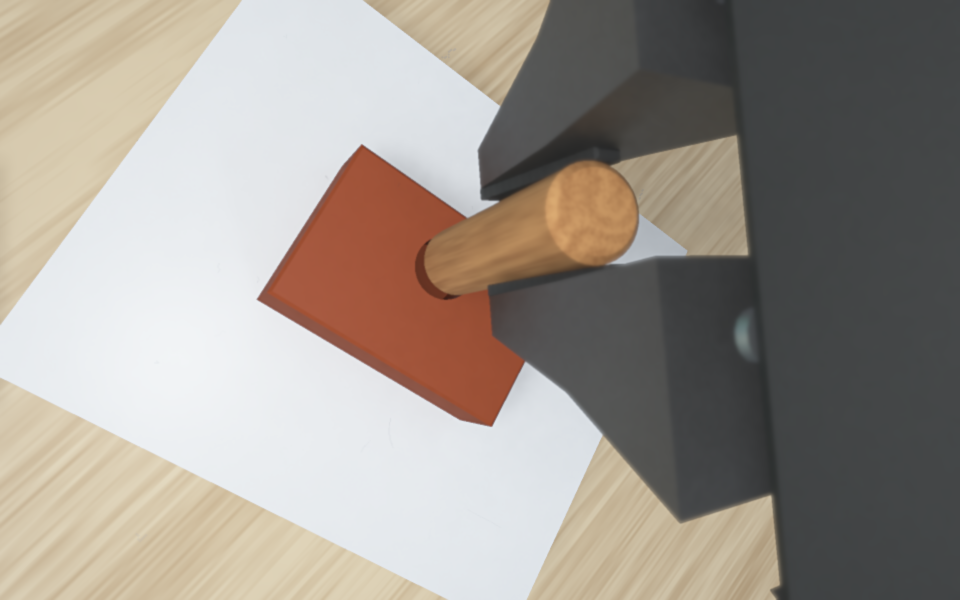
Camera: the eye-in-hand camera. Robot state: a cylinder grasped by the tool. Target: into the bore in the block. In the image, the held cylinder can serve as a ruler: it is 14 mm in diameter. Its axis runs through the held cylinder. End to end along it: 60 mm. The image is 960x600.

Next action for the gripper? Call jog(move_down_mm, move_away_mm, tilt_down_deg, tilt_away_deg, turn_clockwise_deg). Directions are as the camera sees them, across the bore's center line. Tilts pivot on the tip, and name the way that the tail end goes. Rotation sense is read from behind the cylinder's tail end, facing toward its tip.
jog(0.5, 1.5, 0, 3, 0)

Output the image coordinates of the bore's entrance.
[445, 267]

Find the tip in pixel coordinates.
[455, 262]

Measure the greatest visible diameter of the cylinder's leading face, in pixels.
56

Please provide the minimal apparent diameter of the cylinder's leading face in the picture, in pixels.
53

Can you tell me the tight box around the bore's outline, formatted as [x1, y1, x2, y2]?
[415, 236, 474, 299]

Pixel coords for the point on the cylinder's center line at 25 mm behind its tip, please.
[498, 246]

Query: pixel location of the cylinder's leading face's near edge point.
[429, 270]

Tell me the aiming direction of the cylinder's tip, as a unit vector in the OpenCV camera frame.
[-0.34, 0.06, 0.94]

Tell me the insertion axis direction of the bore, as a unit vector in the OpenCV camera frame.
[-0.39, 0.07, 0.92]

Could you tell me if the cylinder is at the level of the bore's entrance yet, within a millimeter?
no

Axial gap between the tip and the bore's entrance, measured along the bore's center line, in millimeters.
10.0 mm

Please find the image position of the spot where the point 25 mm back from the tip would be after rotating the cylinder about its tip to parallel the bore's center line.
[506, 244]

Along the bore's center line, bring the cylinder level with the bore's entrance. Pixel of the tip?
[438, 267]
